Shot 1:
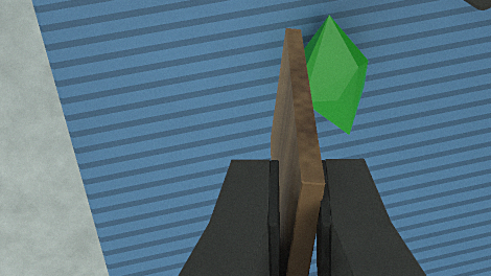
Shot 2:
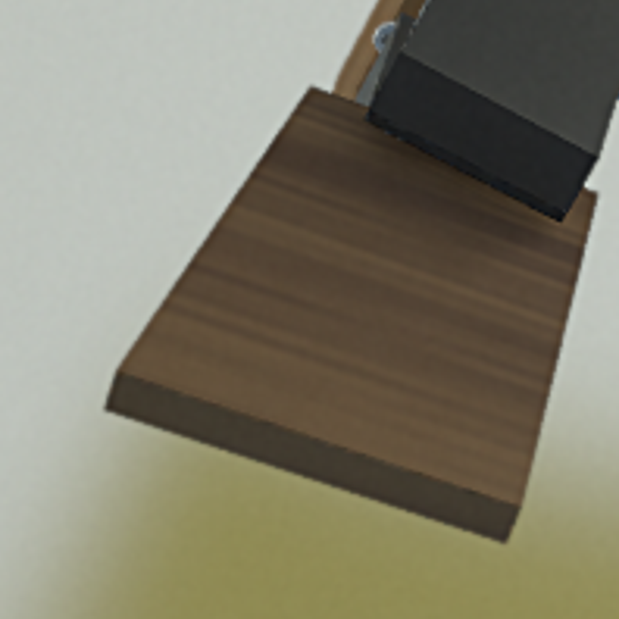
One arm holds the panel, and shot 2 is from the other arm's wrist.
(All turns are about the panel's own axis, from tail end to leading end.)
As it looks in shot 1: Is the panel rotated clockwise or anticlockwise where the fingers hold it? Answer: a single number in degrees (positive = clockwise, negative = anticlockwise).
8
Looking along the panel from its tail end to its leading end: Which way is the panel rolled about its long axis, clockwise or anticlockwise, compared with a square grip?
clockwise
